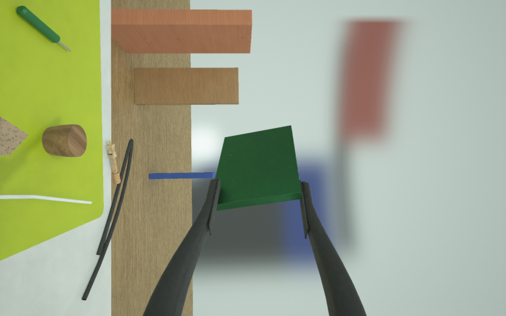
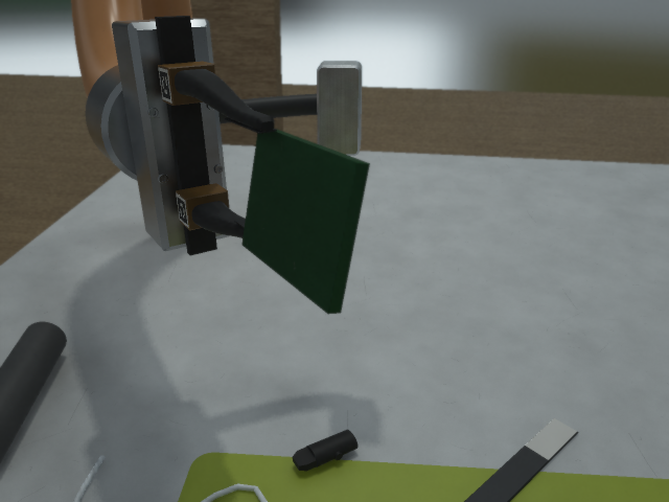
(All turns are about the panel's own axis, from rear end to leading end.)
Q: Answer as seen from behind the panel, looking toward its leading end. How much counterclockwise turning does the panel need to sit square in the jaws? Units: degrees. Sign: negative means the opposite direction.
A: -14

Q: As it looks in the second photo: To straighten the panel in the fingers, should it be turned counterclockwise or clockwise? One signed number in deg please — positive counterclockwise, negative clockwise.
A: +14

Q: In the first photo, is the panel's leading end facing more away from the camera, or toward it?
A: away
